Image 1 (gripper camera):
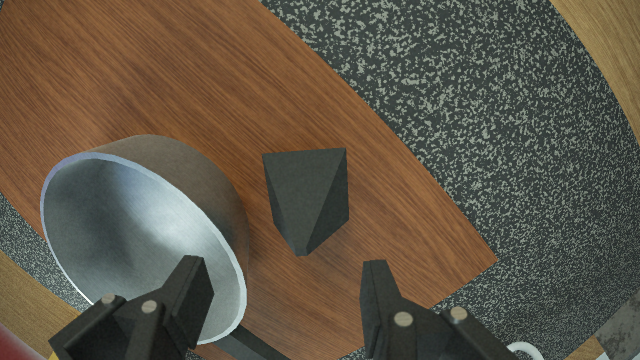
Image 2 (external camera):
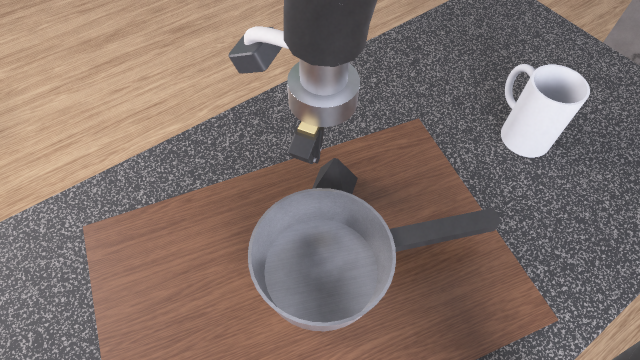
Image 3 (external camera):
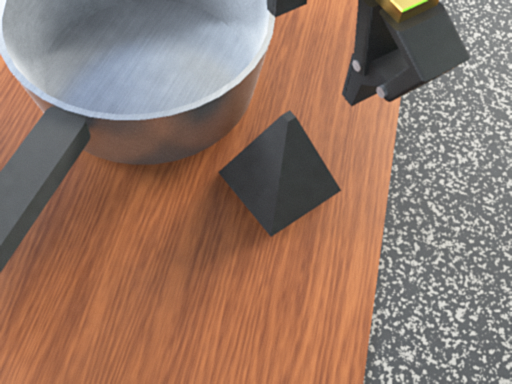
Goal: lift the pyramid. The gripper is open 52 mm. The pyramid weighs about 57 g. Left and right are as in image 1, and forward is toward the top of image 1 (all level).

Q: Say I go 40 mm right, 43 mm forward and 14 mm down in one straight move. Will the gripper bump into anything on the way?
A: No.
